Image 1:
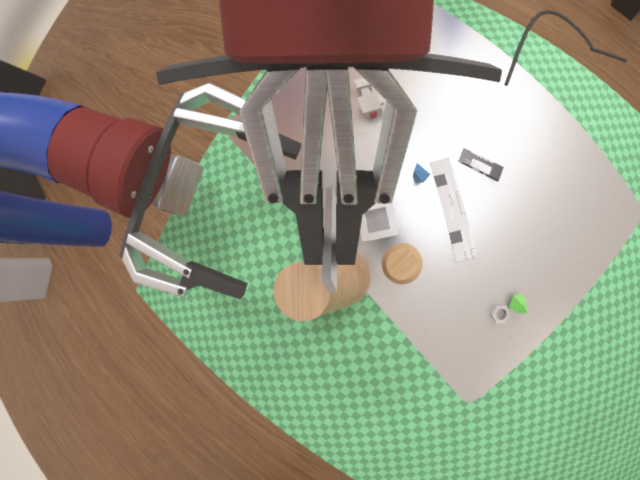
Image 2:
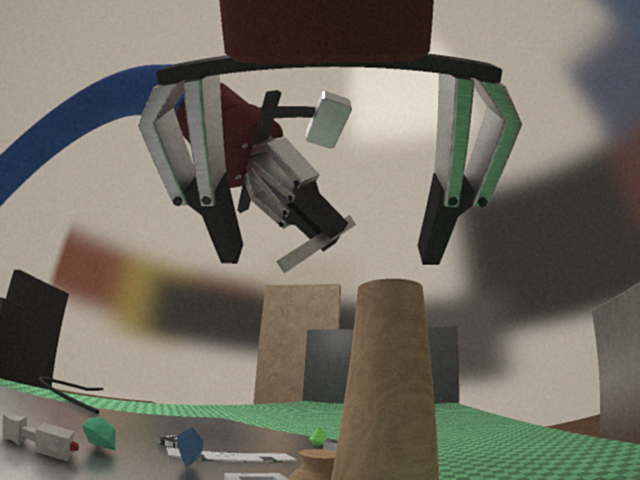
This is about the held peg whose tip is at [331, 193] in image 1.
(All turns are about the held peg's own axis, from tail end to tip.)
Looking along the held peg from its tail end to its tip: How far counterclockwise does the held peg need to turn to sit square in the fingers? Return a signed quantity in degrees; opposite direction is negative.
-18
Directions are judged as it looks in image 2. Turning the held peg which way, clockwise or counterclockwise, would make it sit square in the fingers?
Counterclockwise
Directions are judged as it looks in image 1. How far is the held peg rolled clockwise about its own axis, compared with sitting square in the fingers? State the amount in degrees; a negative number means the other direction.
-18
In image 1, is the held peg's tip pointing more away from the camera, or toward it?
Away
